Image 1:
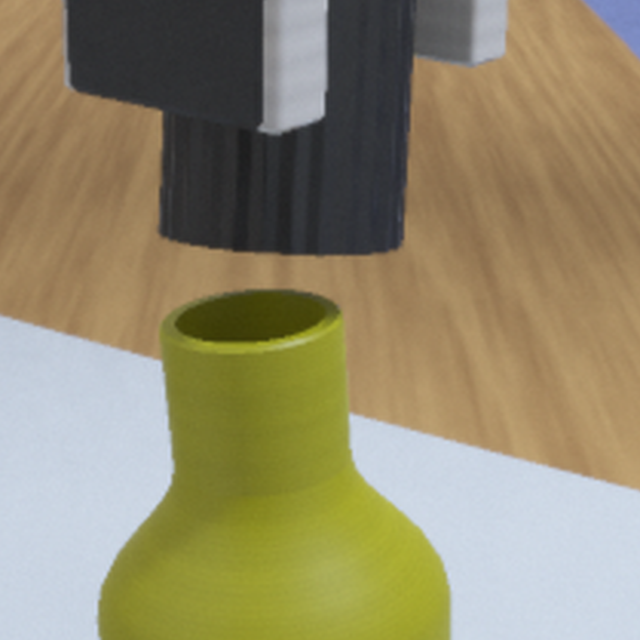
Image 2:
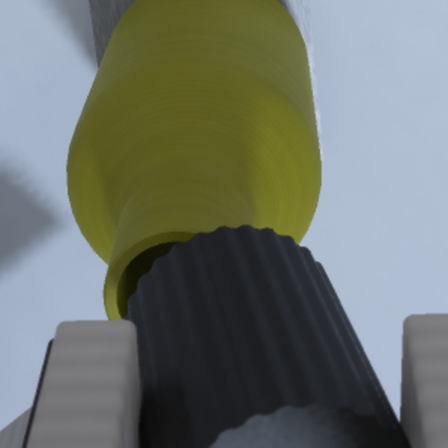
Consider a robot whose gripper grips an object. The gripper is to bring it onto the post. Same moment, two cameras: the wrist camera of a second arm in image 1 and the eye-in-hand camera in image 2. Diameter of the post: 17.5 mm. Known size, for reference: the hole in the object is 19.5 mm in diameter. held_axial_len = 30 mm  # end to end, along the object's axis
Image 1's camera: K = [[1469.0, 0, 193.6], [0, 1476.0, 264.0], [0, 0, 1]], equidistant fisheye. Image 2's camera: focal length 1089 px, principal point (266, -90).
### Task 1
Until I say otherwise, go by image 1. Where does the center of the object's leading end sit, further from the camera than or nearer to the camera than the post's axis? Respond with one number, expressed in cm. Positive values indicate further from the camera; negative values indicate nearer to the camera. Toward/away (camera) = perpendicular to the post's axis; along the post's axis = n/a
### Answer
0.50
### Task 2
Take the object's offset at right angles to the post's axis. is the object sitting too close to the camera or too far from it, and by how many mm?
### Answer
too far from the camera, 5.0 mm
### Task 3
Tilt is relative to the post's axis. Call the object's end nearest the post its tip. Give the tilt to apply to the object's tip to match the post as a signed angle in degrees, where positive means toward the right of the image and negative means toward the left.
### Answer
+7°
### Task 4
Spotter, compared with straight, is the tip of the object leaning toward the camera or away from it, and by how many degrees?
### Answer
Toward the camera, 9°
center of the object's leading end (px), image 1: (280, 239)
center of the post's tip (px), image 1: (250, 316)
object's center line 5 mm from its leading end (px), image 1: (283, 187)
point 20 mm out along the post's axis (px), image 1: (232, 108)
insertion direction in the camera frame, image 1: [0.09, 0.95, 0.29]
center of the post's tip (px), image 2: (179, 298)
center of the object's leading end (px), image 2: (230, 323)
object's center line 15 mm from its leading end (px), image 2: (258, 413)
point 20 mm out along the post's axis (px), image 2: (164, 415)
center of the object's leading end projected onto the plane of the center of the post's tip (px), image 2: (231, 293)
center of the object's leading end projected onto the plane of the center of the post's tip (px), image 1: (285, 297)
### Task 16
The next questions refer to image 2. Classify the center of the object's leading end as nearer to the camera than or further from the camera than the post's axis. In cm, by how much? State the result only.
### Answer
nearer, 0.11 cm
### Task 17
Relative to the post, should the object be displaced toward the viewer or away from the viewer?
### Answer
Away from the viewer
